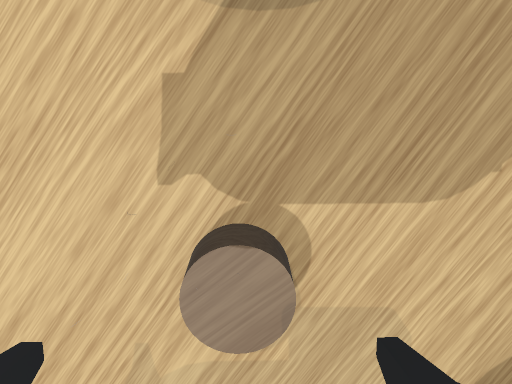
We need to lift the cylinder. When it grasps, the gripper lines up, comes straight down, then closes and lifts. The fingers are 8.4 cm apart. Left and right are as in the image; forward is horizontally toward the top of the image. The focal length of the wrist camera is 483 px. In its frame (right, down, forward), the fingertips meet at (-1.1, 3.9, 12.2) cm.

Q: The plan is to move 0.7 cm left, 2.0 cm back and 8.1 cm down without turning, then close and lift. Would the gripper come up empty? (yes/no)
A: no
